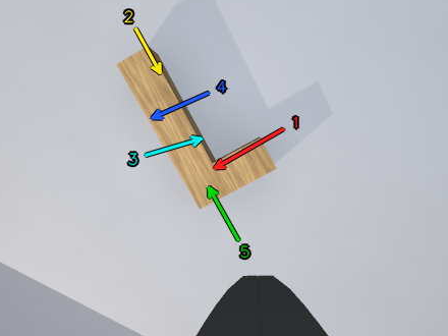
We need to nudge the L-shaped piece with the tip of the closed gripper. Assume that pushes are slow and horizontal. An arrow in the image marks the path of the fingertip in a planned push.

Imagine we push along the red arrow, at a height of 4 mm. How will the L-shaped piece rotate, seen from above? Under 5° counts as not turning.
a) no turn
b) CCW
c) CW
c
